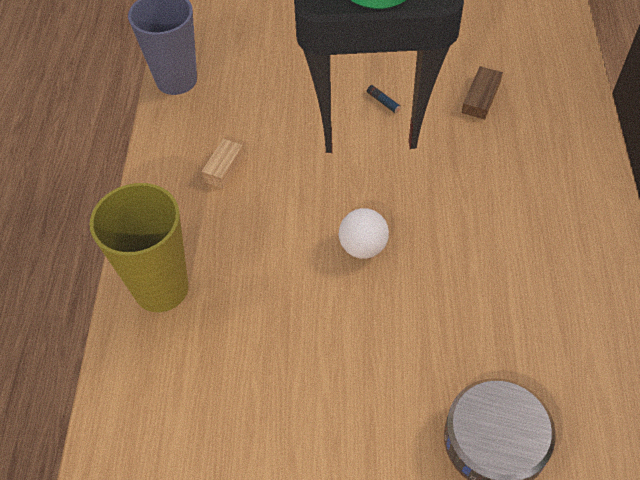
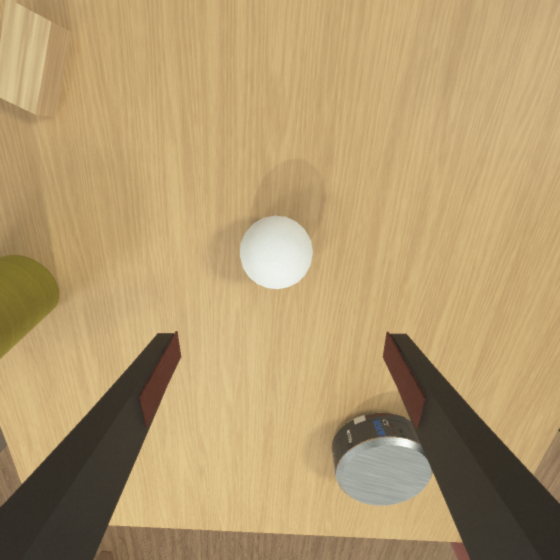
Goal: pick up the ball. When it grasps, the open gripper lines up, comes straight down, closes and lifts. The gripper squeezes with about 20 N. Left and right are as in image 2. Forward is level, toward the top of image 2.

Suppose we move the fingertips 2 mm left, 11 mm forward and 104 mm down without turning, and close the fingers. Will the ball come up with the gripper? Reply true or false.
false

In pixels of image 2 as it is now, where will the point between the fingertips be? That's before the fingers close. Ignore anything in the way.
(278, 228)

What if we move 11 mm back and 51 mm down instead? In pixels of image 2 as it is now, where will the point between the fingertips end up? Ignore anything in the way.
(281, 300)

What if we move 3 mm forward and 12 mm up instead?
(281, 362)

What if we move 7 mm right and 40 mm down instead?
(297, 290)

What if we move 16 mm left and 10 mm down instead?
(235, 327)
